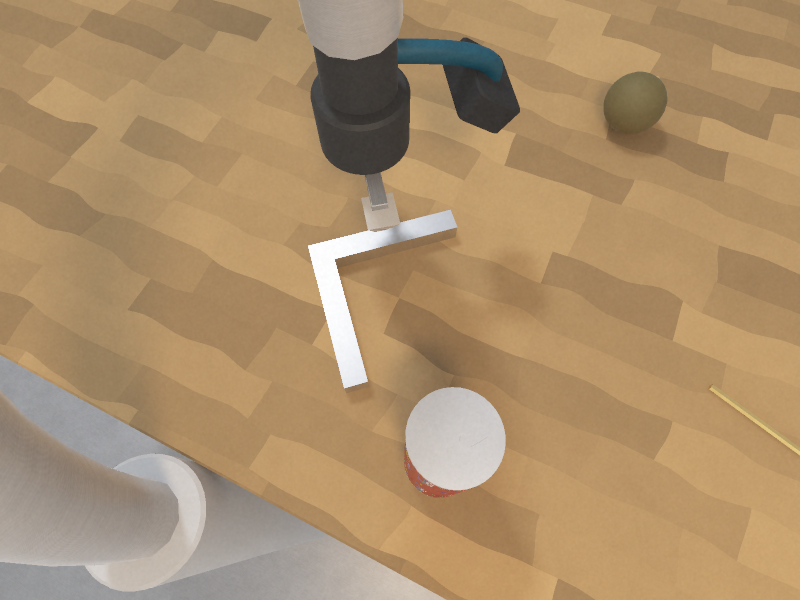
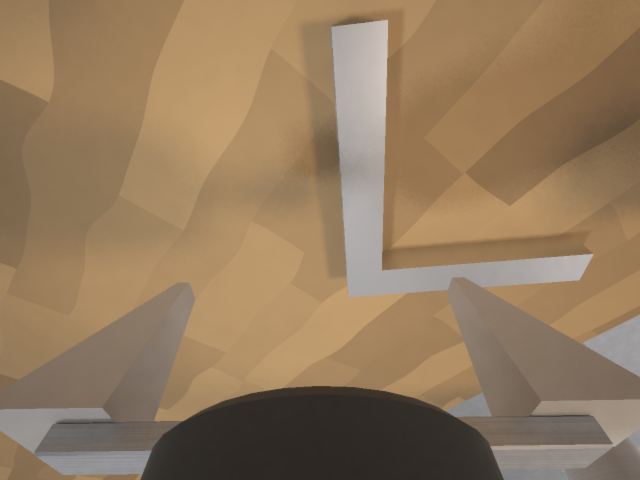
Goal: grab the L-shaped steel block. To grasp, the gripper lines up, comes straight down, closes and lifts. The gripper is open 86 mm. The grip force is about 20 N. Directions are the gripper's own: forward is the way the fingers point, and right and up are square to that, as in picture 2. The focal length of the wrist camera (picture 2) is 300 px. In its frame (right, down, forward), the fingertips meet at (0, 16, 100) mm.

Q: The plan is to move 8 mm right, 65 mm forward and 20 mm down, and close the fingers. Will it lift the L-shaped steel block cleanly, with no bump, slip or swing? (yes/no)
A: yes

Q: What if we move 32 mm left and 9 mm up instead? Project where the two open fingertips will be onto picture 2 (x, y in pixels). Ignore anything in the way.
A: (86, 273) and (354, 267)

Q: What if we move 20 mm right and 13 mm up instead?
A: (245, 259) and (524, 253)

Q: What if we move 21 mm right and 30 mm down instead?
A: (265, 344) and (484, 340)
